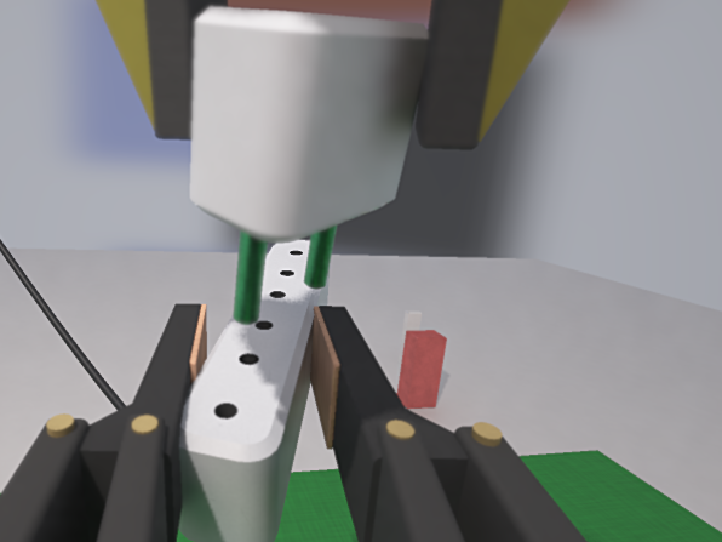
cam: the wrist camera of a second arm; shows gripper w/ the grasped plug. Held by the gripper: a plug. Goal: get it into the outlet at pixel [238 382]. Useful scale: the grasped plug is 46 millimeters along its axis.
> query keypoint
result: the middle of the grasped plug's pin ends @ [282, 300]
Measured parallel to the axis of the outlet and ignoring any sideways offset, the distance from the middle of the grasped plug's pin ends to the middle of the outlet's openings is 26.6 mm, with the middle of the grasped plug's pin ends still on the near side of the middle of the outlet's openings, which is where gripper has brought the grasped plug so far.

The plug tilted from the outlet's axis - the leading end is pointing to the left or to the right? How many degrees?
Left, 5°
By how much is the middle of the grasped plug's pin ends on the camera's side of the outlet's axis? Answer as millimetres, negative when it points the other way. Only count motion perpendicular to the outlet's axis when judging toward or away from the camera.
10.5
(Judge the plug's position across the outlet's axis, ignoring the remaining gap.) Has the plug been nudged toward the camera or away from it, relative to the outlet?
Toward it
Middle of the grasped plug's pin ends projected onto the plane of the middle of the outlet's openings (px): [279, 416]
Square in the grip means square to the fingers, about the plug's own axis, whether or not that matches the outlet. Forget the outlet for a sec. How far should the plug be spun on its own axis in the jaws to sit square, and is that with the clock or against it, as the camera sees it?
29 degrees against the clock
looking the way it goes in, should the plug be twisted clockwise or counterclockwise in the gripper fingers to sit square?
counterclockwise
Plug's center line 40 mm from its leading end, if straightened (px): [289, 64]
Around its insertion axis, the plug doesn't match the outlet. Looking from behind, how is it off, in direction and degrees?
Clockwise by 30°
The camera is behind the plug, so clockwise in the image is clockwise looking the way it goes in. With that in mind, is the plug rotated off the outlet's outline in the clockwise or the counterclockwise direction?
It's rotated off in the clockwise direction.
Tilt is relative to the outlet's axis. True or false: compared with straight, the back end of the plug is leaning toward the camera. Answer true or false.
true
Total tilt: 7°
